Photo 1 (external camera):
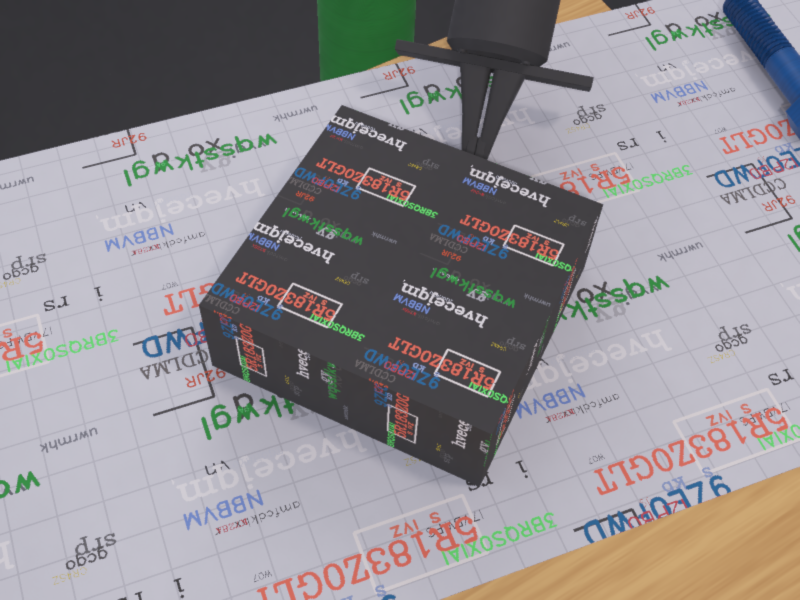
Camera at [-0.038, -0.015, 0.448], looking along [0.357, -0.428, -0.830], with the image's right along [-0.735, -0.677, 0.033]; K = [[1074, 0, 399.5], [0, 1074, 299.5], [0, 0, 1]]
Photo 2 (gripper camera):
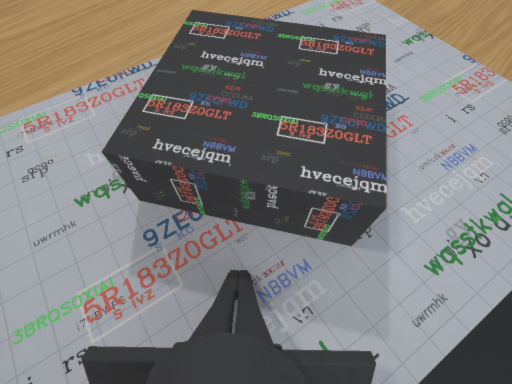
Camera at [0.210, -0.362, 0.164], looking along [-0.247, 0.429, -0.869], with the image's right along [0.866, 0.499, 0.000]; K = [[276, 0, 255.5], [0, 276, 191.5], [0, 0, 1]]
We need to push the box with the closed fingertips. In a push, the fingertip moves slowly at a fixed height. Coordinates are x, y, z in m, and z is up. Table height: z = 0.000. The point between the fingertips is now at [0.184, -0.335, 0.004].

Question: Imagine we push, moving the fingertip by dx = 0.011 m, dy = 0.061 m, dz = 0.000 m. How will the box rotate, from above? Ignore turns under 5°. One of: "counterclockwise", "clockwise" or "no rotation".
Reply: counterclockwise

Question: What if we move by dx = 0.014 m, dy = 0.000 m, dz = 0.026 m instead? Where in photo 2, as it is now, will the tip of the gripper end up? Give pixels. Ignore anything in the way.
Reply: [261, 276]

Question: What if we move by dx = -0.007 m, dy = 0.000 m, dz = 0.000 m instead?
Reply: [228, 268]

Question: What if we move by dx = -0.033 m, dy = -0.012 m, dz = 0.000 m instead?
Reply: [179, 263]
